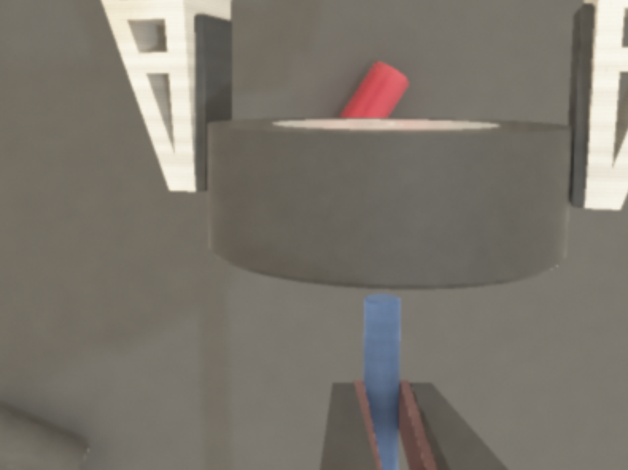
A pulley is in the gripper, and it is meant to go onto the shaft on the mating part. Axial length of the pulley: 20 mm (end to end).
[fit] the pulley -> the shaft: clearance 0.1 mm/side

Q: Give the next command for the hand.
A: Shift the pulley 3.6 mm away from the camera. Then guide it straight on.
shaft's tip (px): [382, 297]
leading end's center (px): [381, 246]
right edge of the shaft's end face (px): [398, 298]
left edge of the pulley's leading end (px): [212, 241]
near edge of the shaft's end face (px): [382, 301]
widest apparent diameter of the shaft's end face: 32 px
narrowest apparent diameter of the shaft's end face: 8 px
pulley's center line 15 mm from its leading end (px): [383, 153]
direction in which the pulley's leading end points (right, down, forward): [0.00, 0.99, 0.12]
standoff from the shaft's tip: 9.4 mm
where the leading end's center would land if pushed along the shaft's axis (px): [380, 303]
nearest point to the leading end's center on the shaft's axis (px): [383, 242]
